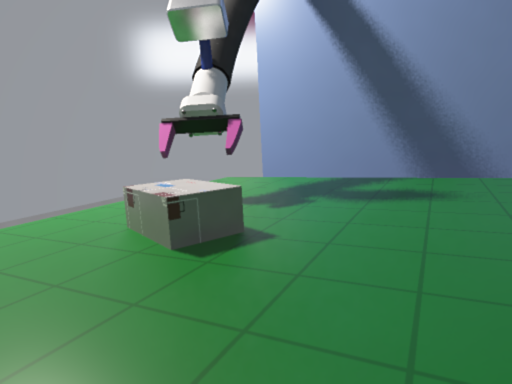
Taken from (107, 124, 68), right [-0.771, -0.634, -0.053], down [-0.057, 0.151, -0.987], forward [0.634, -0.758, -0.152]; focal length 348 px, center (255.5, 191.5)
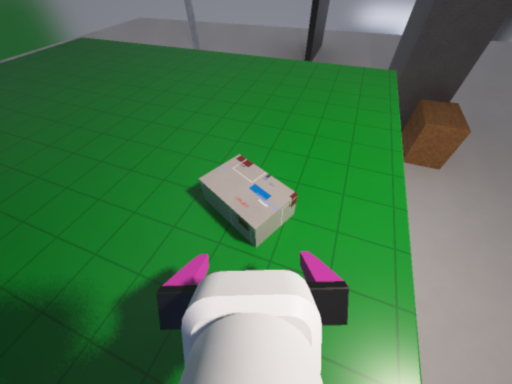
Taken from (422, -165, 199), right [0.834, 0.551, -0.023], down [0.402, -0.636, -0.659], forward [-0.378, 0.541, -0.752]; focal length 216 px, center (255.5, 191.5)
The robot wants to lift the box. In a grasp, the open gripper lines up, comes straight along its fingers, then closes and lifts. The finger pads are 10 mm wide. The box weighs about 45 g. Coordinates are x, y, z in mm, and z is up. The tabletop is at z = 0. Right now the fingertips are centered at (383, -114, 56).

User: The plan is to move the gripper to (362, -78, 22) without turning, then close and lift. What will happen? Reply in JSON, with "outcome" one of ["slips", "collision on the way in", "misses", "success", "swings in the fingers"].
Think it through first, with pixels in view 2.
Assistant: Open fingertips: (223, 232) and (291, 230)
Their height above the table: 22 mm
Way in: clear.
The fingers overlap it by 10 mm from their tips.
They meet a corner or a slope.
That's too steep for friction to hold.
Answer: {"outcome": "slips"}

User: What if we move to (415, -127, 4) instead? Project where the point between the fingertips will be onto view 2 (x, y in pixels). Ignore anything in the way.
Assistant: (280, 321)

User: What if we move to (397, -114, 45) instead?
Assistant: (270, 275)

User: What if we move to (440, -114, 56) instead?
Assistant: (333, 308)
